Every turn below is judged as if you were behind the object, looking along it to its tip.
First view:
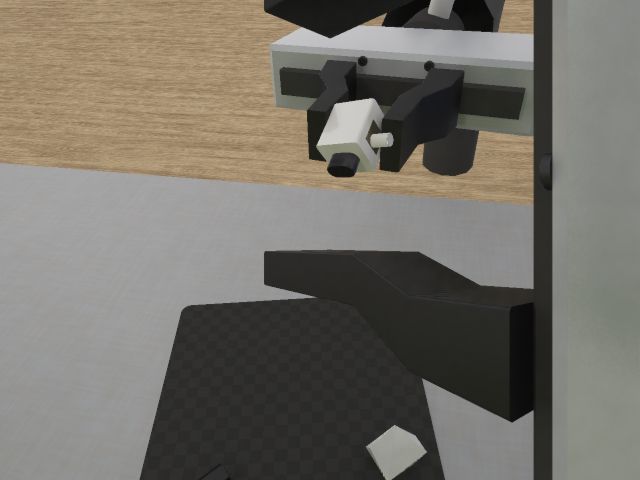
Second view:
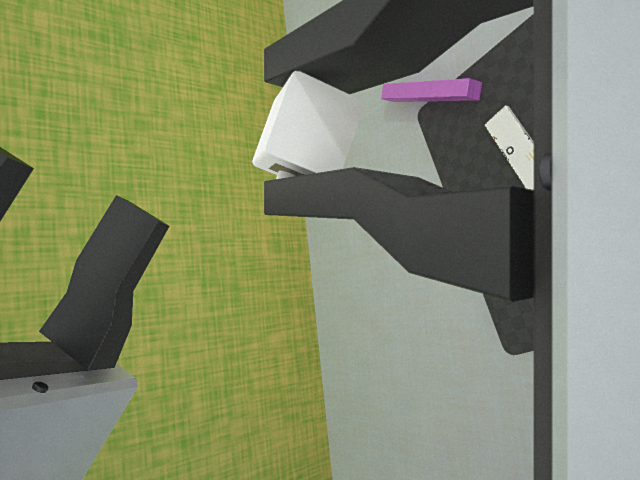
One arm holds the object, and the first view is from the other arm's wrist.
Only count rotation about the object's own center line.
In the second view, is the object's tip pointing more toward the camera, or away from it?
Away
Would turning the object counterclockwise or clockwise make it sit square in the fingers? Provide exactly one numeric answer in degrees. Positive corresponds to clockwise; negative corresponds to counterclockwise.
-19
